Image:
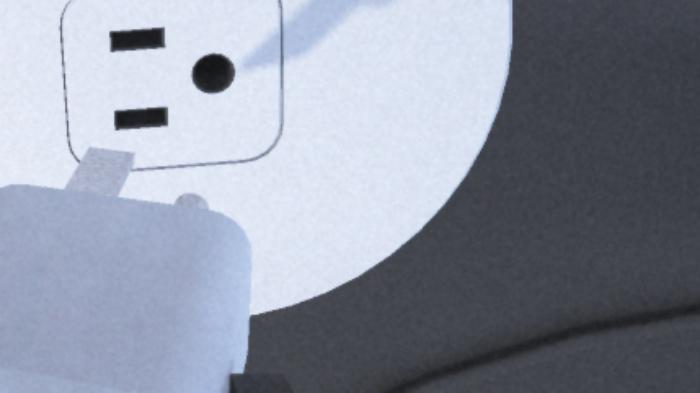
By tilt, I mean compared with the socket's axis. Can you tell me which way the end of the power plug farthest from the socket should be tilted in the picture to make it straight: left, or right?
Right
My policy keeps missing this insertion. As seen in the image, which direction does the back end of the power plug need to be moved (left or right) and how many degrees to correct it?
Right, 18 degrees
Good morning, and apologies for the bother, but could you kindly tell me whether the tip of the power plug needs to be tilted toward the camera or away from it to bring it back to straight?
Toward
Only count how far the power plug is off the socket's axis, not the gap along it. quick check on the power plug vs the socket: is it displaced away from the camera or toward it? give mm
away from the camera, 8.1 mm
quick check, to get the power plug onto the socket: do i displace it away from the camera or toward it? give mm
toward the camera, 8.1 mm
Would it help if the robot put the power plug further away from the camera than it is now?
No
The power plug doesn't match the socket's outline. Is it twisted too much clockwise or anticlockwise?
clockwise
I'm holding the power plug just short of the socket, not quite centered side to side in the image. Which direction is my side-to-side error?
Leftward.
